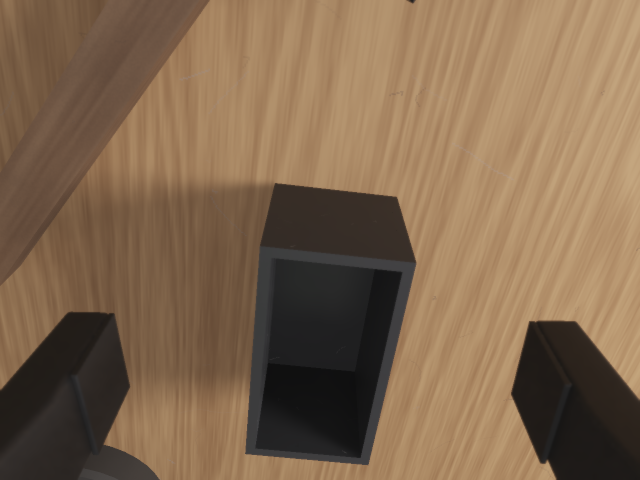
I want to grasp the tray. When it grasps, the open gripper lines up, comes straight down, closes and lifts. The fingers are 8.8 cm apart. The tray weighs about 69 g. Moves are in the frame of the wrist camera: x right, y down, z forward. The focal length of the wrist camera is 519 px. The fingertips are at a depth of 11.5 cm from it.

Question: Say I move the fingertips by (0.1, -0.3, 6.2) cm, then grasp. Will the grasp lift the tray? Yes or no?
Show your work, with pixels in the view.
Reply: Open fingertips: (196, 302) and (453, 307)
Their height above the table: 5.9 cm
Way in: clear.
Between the pads: nothing. They close 0.4 cm short of it.
Answer: No
